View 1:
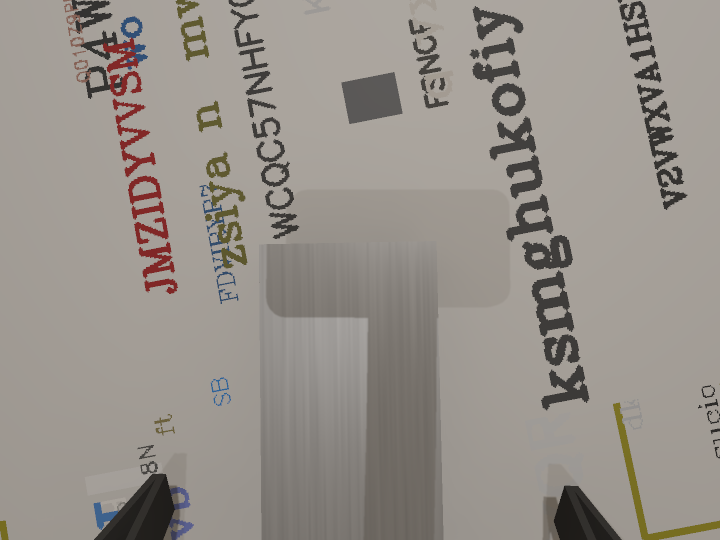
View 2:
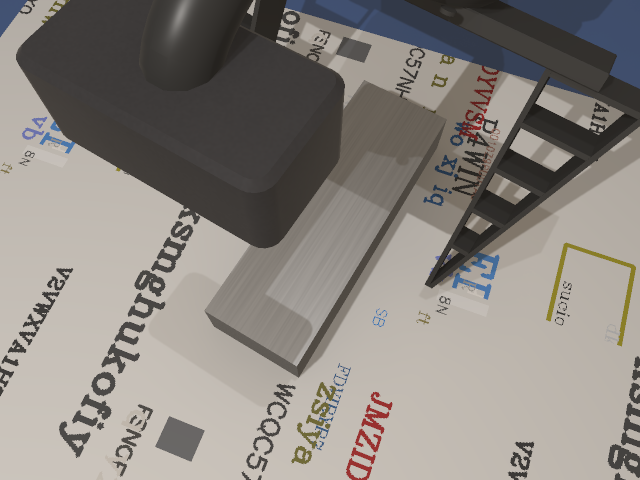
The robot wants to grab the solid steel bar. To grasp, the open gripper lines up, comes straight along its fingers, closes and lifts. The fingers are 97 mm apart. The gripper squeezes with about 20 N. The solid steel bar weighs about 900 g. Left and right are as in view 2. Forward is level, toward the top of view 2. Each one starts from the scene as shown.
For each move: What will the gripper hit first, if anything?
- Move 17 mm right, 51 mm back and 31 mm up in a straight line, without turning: Nothing
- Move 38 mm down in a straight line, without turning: The table
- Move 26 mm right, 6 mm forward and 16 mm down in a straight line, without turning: The table
